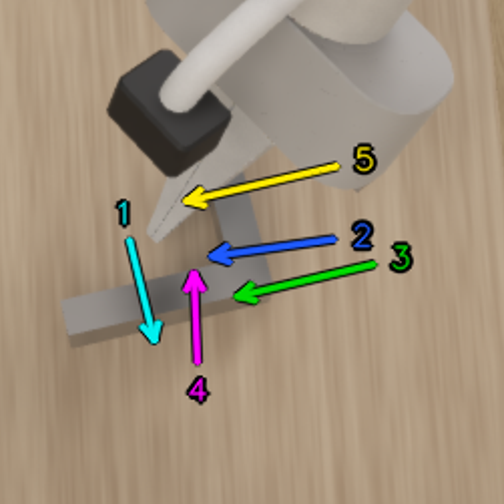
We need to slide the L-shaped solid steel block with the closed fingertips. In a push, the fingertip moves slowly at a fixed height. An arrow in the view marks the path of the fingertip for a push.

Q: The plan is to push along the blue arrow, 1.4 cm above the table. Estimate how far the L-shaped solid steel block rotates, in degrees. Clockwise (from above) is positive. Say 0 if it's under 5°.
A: 0
